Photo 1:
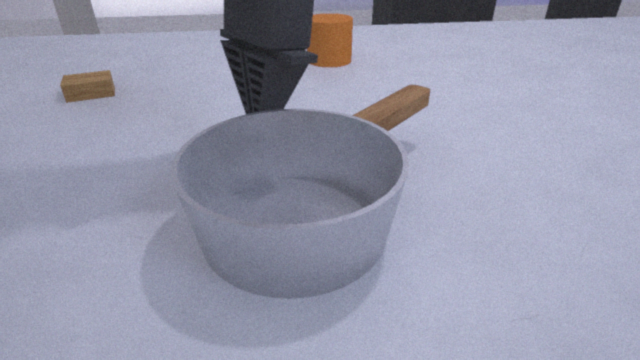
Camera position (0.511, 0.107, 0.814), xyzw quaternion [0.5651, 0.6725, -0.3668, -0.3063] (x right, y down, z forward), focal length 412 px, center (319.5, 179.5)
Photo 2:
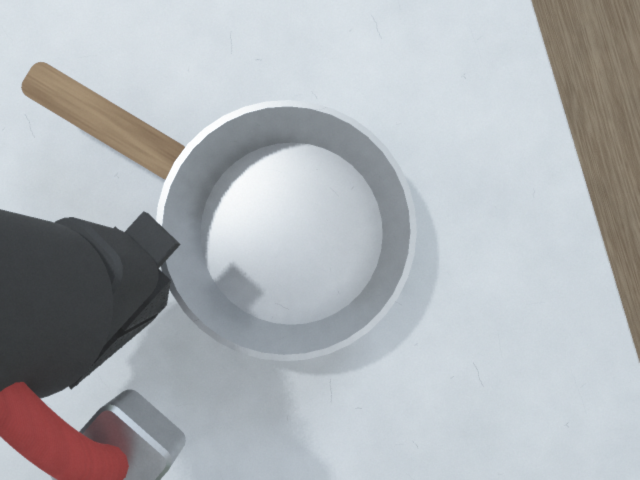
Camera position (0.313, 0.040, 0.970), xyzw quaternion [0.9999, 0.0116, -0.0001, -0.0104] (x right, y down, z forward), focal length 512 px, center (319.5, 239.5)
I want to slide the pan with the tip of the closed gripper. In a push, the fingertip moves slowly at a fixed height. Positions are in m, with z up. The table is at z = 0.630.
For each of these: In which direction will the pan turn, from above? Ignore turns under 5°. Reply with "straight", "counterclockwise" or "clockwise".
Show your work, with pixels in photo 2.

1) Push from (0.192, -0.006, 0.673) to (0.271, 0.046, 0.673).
Center of mass: (281, 227)
Path: (108, 324) to (247, 238)
Looking along the push, its line passes 0.004 m left of the center of mass.
That leaves almost no lever to turn it.
Answer: straight
